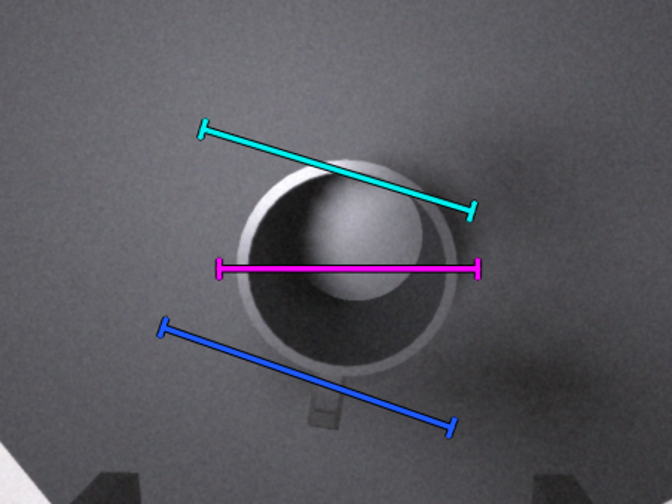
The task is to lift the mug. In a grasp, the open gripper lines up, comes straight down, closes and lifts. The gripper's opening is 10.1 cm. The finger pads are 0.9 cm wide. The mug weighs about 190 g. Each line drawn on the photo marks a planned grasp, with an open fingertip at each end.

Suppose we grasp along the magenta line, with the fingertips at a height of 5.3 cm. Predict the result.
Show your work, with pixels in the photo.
Open fingertips: (219, 268) and (477, 269)
Way in: clear.
The fingers overlap it by 3.4 cm from their tips.
Width at the pads: 7.0 cm
Once gripped, the pads press on it about 10° from head-on.
Weight: about 190 g
Center of mass: (350, 262), 0.0 cm horizontally from the middle of where it's gripped
The pads can hold that.
Answer: It's held firmly, and lifts cleanly.
